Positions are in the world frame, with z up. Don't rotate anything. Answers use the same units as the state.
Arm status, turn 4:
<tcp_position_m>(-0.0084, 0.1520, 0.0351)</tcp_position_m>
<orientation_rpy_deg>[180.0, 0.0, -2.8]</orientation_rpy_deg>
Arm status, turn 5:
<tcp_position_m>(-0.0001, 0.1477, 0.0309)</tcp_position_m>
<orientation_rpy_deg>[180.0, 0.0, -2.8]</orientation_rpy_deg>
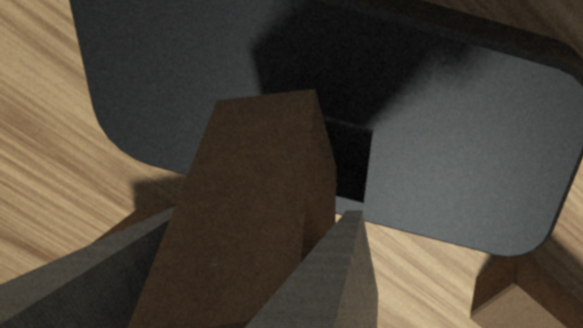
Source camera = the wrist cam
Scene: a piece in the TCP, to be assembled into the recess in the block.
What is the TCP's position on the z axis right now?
0.0309

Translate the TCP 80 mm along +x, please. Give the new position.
(0.0799, 0.1477, 0.0309)

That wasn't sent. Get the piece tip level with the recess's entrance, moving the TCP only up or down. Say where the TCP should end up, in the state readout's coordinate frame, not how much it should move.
(-0.0001, 0.1477, 0.0239)

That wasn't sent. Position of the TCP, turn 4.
(-0.0084, 0.1520, 0.0351)
